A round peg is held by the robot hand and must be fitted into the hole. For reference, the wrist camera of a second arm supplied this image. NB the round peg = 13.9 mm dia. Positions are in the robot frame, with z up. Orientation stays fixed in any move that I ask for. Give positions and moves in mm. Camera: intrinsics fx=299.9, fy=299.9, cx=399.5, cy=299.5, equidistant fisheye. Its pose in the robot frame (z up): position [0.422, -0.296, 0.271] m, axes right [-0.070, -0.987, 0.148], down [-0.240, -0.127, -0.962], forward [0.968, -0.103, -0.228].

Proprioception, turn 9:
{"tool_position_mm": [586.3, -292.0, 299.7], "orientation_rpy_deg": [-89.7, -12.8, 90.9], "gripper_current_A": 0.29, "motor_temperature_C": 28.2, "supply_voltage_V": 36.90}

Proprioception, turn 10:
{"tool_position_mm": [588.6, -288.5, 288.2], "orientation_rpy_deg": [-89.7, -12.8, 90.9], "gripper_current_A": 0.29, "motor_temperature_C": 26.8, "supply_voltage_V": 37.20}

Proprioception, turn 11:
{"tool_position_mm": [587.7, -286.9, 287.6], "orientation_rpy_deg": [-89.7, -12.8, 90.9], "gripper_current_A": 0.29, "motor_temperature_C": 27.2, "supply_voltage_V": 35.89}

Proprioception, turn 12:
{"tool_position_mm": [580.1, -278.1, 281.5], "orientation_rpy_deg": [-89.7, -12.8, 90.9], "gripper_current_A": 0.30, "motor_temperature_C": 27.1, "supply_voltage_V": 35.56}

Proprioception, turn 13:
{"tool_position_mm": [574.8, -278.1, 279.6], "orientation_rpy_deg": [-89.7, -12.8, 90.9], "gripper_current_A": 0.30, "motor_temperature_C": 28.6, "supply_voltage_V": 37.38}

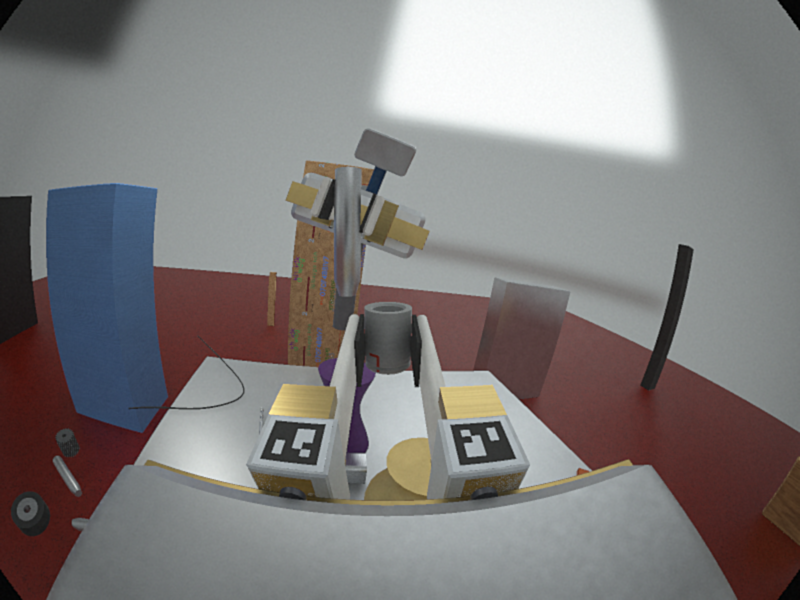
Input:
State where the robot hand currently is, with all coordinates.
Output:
[574.8, -278.1, 279.6]
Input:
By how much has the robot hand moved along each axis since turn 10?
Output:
[-13.8, 10.4, -8.6]
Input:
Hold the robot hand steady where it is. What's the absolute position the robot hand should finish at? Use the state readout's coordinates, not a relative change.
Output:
[574.8, -278.1, 279.6]
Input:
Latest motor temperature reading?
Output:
28.6 C
